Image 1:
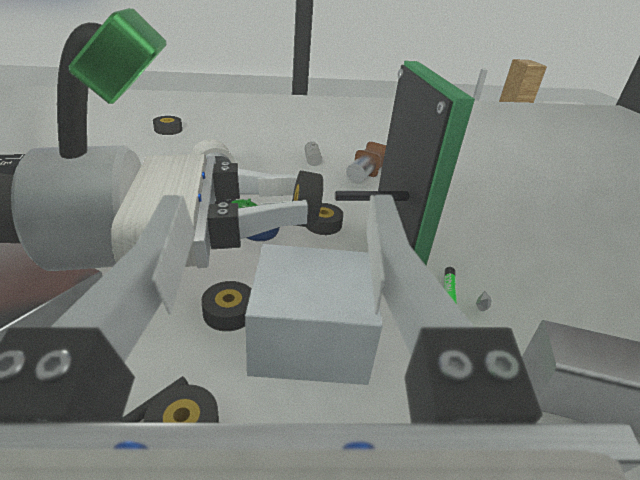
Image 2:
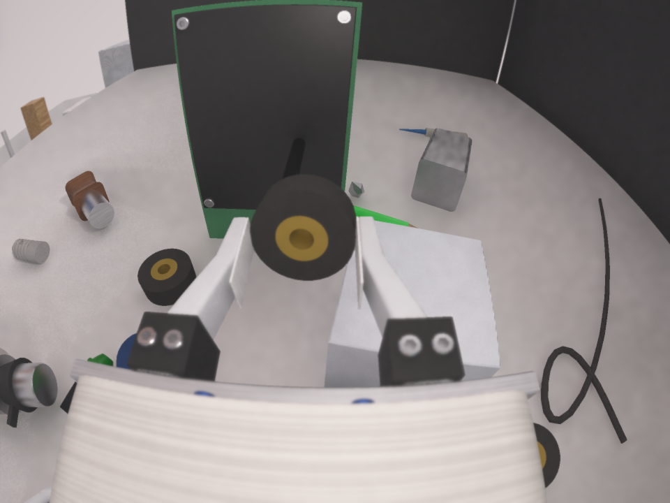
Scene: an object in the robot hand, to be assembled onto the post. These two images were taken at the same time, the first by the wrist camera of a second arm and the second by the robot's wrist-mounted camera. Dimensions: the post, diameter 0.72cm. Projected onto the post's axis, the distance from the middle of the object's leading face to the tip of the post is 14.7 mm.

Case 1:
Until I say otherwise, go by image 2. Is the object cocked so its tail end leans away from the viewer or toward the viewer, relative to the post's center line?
Toward
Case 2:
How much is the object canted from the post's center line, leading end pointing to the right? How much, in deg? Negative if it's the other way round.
5
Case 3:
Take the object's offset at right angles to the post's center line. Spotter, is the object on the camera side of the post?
Yes
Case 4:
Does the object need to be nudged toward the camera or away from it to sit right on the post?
Away from it
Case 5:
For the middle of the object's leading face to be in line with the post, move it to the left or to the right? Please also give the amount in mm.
Left, 10.0 mm
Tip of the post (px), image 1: (335, 195)
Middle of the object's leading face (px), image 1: (316, 201)
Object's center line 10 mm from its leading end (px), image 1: (302, 198)
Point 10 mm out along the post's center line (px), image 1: (321, 195)
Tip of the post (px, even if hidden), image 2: (285, 198)
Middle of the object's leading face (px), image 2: (307, 218)
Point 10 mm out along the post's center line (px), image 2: (282, 213)
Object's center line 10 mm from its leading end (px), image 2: (303, 232)
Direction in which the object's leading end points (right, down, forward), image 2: [0.07, -0.57, 0.82]
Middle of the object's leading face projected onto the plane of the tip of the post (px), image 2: (310, 196)
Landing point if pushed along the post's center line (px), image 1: (338, 201)
